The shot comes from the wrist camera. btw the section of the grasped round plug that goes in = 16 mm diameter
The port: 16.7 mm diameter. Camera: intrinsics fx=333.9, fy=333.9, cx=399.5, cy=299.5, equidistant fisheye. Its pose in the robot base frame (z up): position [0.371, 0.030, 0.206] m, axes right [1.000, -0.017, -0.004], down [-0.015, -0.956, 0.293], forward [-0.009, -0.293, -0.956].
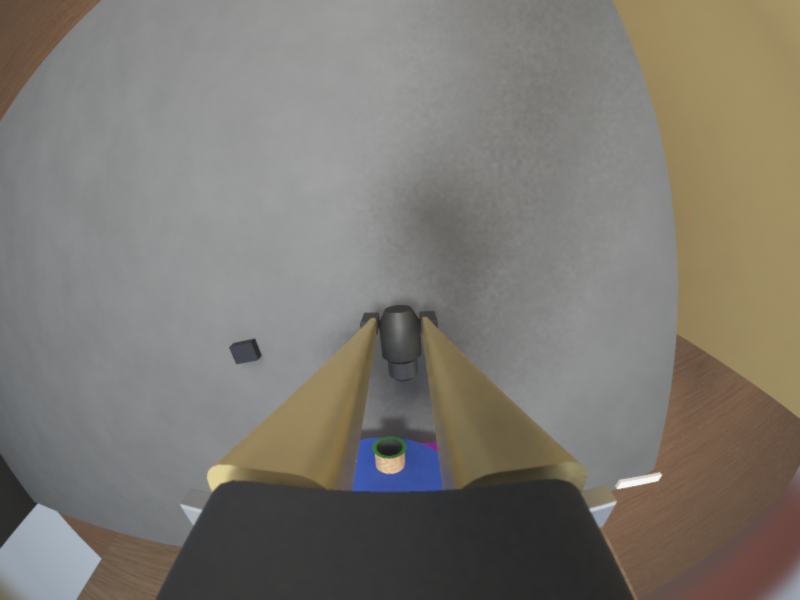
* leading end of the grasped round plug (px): [403, 376]
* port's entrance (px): [389, 447]
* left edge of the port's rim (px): [376, 447]
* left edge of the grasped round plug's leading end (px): [393, 377]
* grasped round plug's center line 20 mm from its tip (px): [400, 343]
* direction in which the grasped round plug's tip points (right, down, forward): [0.08, 0.96, 0.27]
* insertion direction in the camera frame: [0.02, 0.96, 0.29]
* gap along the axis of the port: 54.2 mm
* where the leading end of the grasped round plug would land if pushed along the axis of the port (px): [405, 448]
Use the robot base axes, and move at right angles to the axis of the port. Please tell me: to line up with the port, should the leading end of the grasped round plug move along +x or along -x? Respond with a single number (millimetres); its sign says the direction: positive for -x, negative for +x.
10.1
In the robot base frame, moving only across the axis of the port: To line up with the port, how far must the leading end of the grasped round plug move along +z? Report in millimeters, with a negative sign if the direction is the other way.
-1.8
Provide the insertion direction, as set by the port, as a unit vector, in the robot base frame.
[0.01, -1.00, 0.00]
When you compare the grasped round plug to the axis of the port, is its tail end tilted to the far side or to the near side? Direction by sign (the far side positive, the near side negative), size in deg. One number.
1
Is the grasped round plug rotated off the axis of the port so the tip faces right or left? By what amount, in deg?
3° right
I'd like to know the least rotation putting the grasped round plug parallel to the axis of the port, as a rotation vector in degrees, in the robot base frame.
[1, 0, -3]
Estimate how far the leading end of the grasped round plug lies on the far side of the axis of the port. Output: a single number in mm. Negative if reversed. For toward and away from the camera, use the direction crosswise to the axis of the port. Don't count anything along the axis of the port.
-2.2
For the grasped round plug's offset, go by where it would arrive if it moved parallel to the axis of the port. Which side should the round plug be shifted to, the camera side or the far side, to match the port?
The far side, 2.2 mm.
